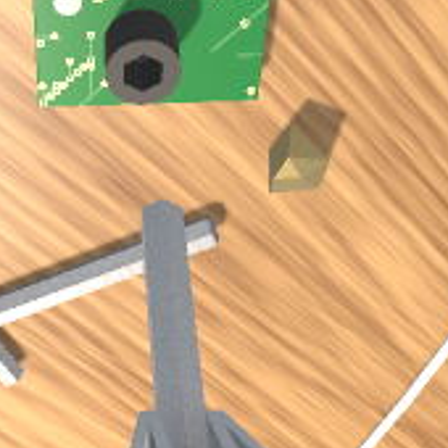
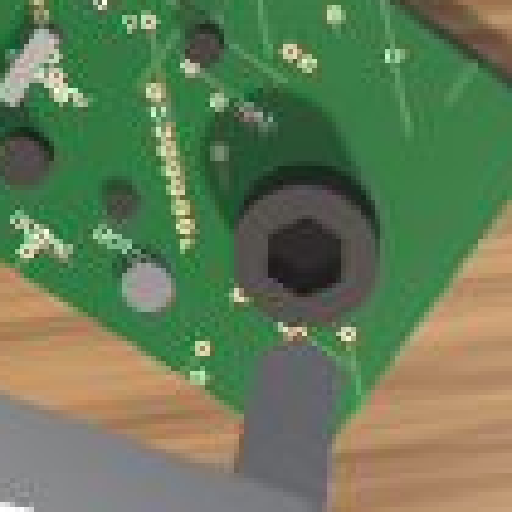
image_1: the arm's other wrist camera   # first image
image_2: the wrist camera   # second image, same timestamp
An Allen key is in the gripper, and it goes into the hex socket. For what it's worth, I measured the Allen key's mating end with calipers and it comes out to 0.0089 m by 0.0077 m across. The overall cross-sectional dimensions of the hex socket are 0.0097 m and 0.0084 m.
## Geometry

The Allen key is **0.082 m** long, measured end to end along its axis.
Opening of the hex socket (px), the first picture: (143, 73)
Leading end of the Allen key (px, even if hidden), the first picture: (161, 214)
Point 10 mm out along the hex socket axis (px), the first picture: (145, 101)
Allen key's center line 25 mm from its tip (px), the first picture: (170, 309)
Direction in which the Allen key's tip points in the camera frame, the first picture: [-0.01, -0.78, 0.62]
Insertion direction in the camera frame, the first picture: [-0.01, -0.78, 0.62]
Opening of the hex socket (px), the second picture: (305, 257)
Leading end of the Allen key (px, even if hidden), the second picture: (294, 376)
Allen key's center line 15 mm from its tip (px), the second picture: (287, 428)
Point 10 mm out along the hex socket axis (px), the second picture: (302, 282)
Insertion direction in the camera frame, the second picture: [-0.15, -0.37, 0.92]
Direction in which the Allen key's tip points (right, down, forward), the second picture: [-0.15, -0.36, 0.92]
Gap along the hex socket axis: 45 mm
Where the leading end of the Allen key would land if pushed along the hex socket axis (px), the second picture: (310, 251)
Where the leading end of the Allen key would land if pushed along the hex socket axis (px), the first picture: (147, 73)
